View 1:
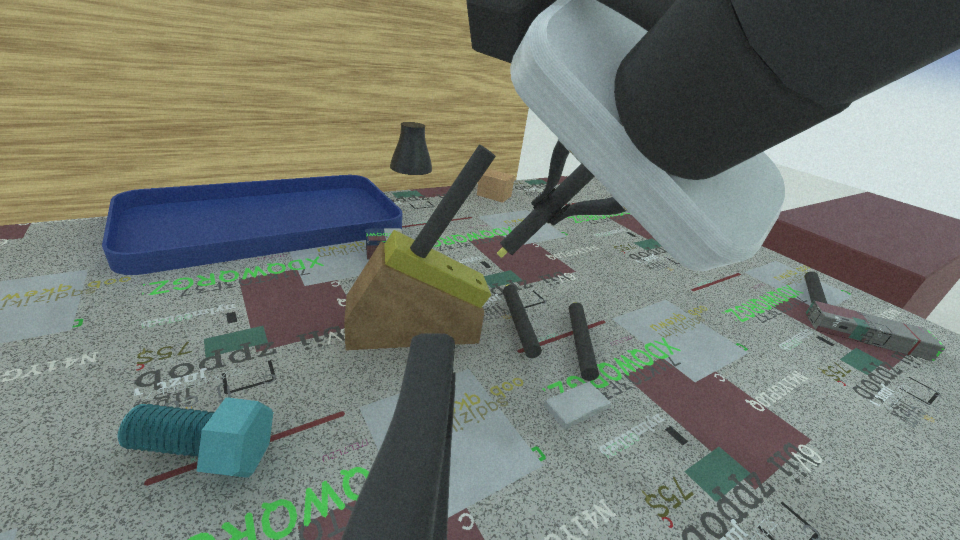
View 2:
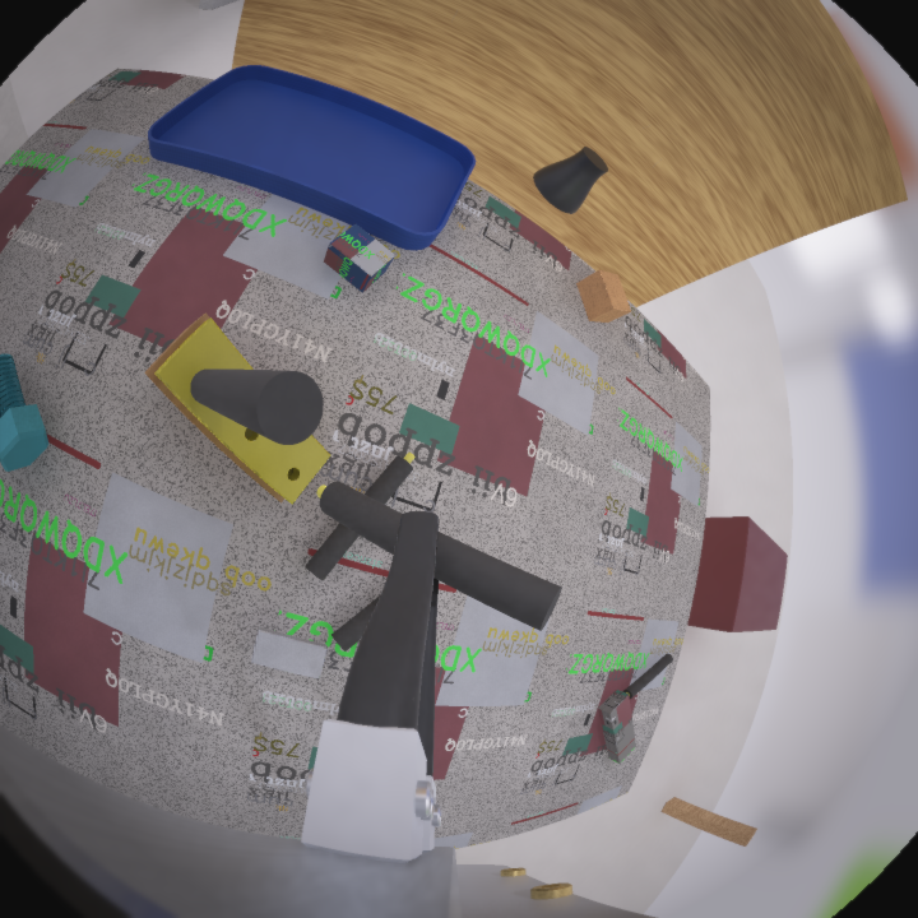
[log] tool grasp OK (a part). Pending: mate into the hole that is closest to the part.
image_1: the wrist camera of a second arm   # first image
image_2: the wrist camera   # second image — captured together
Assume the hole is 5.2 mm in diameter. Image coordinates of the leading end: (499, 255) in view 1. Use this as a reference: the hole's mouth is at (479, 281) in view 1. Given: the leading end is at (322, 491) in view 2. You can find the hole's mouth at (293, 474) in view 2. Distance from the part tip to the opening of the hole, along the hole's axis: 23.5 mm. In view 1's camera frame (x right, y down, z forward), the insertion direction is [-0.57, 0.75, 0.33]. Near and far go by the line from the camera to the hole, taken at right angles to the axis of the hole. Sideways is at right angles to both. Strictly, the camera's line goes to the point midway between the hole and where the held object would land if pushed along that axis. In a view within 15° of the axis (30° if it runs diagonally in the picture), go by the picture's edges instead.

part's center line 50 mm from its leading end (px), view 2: (442, 557)
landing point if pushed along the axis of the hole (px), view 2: (293, 474)
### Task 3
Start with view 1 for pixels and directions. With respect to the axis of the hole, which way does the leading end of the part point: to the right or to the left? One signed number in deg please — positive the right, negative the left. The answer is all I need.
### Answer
-8
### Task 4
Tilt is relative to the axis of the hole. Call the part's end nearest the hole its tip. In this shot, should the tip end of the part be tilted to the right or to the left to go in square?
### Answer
It should be tilted to the right.
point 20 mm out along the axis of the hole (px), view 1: (496, 259)
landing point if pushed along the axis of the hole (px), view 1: (478, 281)
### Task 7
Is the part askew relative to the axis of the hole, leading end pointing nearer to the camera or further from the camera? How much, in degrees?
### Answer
nearer, 7°
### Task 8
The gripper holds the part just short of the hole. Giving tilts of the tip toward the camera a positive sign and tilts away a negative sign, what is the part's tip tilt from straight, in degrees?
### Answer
+7°
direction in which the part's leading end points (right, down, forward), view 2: [-0.83, -0.30, 0.47]
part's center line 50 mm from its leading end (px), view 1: (555, 201)
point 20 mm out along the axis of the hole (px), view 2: (317, 488)
